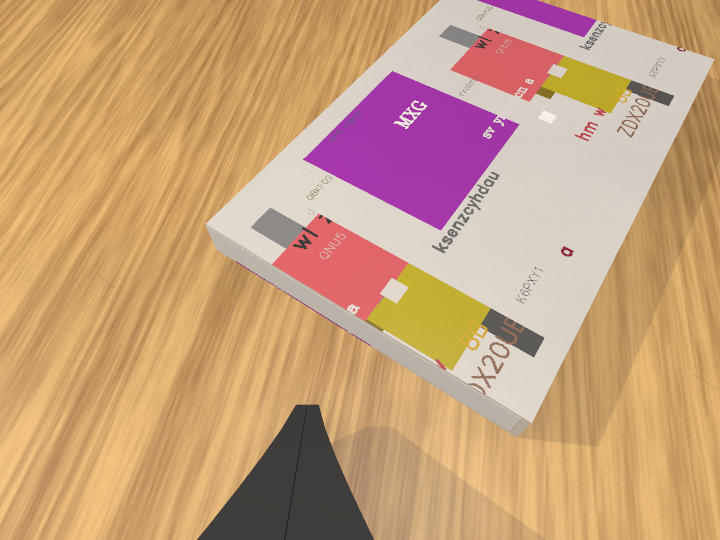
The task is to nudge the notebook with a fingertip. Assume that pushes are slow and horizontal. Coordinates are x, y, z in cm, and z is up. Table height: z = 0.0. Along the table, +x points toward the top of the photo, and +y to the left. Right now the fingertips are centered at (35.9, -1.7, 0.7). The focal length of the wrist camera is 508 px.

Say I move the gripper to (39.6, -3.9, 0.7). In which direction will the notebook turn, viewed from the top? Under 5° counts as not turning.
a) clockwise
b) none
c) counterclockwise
b
